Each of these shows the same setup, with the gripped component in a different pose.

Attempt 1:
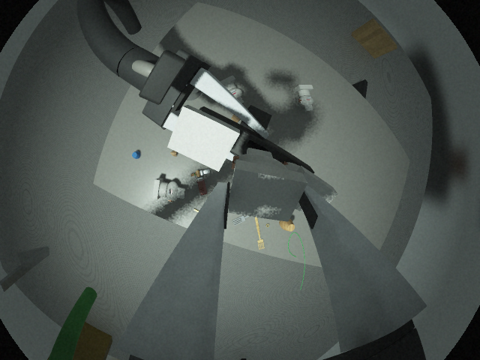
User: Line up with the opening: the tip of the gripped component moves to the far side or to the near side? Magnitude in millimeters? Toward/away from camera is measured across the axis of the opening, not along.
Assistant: 0 mm

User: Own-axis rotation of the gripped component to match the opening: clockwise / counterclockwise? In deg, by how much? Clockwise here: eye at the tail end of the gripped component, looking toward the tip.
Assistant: 18° clockwise

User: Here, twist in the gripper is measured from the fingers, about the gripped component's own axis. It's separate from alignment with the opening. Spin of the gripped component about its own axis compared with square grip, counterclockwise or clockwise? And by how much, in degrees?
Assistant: 8° clockwise

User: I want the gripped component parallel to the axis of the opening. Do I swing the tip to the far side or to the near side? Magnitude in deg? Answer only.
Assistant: 2° to the far side

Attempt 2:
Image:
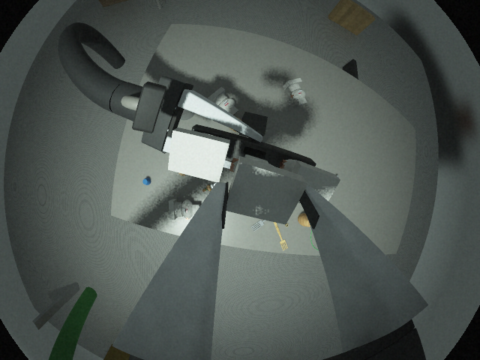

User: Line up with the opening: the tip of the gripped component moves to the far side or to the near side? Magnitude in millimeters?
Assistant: 3 mm to the near side

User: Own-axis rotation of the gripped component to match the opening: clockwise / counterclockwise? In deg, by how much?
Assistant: 1° counterclockwise

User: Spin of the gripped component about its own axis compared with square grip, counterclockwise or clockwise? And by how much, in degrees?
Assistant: 15° clockwise

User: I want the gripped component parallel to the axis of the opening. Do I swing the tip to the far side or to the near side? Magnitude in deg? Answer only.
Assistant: 2° to the near side

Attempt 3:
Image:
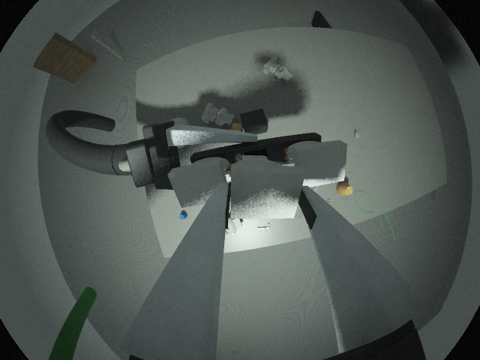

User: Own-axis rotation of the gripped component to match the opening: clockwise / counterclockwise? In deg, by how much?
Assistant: 13° counterclockwise

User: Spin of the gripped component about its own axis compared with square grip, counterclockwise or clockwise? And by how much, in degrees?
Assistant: 0°

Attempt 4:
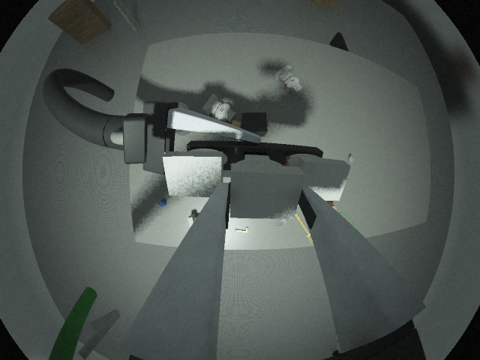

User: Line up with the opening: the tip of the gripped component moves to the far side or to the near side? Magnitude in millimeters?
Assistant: 0 mm

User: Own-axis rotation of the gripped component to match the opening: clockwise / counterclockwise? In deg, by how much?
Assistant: 0°

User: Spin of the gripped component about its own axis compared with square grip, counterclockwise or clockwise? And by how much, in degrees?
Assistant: 0°

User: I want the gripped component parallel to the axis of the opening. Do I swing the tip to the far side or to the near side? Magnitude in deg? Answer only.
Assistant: 0°

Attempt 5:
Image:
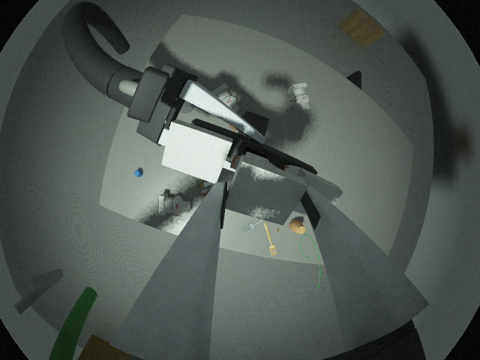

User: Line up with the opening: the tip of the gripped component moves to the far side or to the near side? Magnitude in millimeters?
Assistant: 2 mm to the near side

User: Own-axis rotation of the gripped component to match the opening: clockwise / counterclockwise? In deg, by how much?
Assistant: 1° clockwise

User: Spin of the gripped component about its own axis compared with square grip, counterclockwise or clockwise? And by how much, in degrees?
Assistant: 19° clockwise

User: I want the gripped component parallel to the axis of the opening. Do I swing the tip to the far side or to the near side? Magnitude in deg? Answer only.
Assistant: 0°

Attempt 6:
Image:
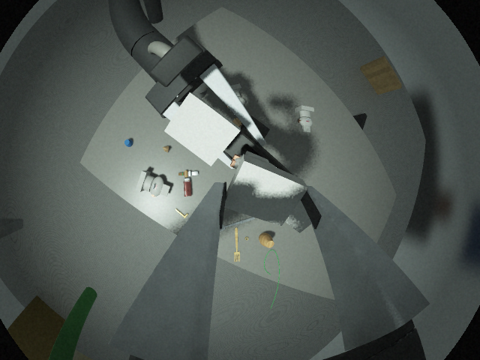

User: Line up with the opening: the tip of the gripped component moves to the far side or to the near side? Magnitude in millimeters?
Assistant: 3 mm to the near side

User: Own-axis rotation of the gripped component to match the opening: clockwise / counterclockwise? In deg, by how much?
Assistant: 17° clockwise

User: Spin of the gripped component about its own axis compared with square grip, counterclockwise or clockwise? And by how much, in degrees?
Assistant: 21° clockwise

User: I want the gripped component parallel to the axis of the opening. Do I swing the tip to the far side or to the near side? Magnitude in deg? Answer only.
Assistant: 3° to the far side

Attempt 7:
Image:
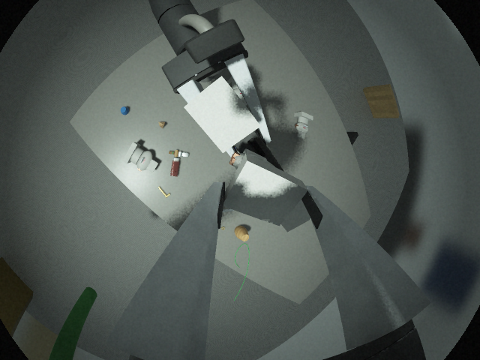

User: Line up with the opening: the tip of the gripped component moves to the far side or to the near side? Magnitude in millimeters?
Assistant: 2 mm to the near side

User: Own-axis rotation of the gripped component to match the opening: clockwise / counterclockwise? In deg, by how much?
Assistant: 27° clockwise

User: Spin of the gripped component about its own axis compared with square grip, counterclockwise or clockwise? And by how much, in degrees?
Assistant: 24° clockwise

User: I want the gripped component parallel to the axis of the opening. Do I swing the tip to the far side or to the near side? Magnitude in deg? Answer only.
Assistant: 2° to the far side

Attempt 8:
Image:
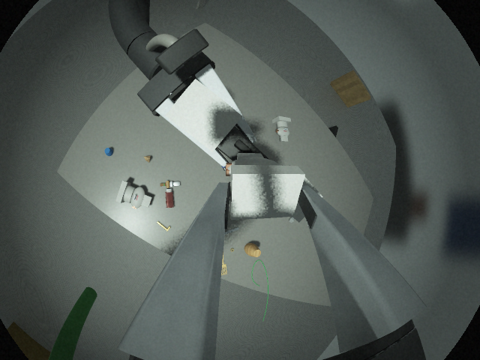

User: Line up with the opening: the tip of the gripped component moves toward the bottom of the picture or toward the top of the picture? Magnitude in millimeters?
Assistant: 5 mm up

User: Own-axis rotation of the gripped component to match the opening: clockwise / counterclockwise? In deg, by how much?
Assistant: 39° clockwise

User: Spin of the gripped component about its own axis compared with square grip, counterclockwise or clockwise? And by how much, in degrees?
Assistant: 1° clockwise

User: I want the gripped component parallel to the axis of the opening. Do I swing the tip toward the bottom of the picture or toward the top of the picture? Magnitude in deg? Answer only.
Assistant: 11° down
